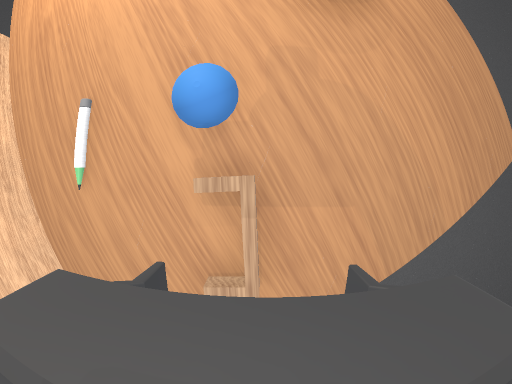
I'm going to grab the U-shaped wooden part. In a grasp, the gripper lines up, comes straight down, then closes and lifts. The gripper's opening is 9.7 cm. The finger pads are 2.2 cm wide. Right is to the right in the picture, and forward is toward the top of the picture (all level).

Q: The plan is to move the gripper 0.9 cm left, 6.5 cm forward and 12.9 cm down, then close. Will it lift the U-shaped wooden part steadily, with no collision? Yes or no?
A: No
